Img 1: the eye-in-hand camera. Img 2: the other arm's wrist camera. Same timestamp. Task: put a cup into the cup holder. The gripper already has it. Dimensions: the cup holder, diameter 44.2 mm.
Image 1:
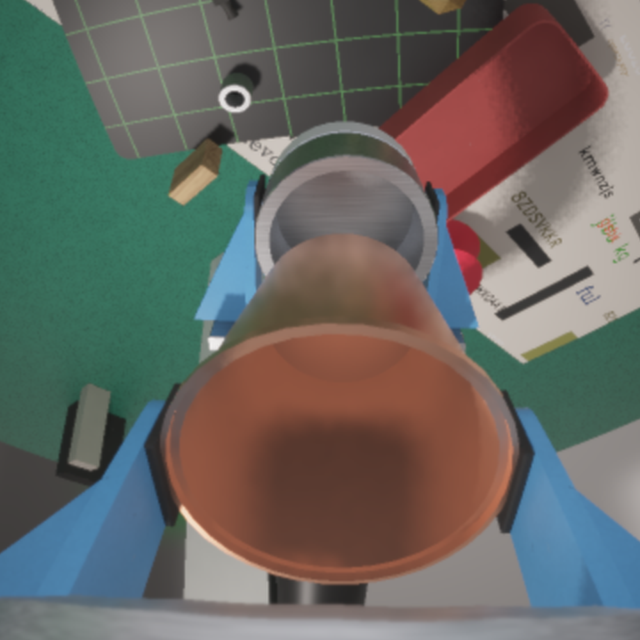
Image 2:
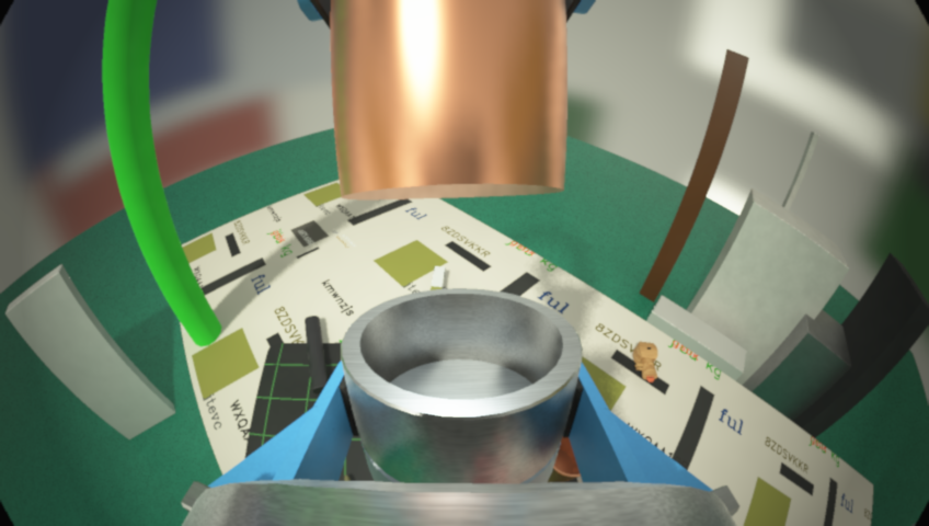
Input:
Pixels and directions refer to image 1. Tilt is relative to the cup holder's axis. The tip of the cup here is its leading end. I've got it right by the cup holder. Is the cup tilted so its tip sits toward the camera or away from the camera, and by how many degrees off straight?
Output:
Tip away from the camera, 9°

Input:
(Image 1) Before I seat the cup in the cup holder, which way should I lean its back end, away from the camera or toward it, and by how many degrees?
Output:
Away from the camera, by 9 degrees.
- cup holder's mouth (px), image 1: (346, 244)
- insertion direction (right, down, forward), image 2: [-0.01, 0.95, 0.30]
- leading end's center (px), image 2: (452, 193)

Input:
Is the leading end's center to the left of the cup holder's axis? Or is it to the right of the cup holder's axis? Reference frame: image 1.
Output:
left

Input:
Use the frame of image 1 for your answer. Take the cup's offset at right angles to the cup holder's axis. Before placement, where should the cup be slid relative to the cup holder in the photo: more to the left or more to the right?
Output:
It should be slid more to the right.
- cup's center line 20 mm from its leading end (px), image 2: (449, 89)
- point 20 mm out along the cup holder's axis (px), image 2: (462, 243)

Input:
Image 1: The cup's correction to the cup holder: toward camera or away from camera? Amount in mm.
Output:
Toward camera, 2.8 mm.

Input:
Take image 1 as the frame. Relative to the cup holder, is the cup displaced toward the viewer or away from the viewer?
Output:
Away from the viewer
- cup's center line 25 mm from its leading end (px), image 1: (341, 370)
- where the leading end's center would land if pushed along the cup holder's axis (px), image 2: (452, 339)
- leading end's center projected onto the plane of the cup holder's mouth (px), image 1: (340, 253)
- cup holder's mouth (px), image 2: (461, 332)
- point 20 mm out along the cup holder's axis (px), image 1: (349, 281)
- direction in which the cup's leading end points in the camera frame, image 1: [0.01, -0.33, 0.94]
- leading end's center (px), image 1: (342, 313)
